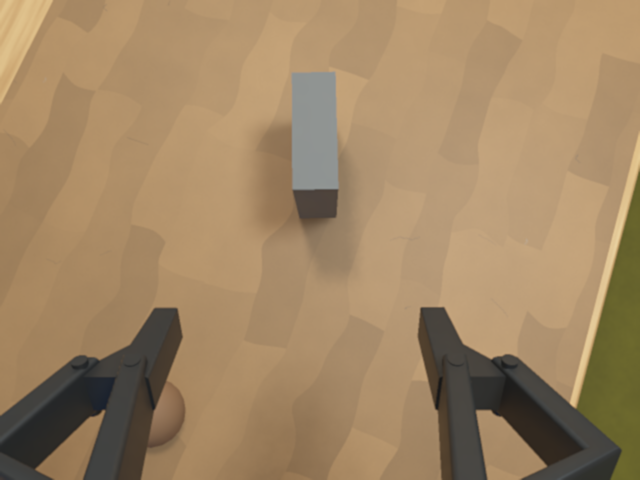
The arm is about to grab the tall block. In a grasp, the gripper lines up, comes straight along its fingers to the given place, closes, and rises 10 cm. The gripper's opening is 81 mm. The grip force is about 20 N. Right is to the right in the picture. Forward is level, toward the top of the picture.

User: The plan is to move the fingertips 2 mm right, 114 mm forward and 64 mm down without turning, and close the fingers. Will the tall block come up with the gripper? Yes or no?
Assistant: Yes
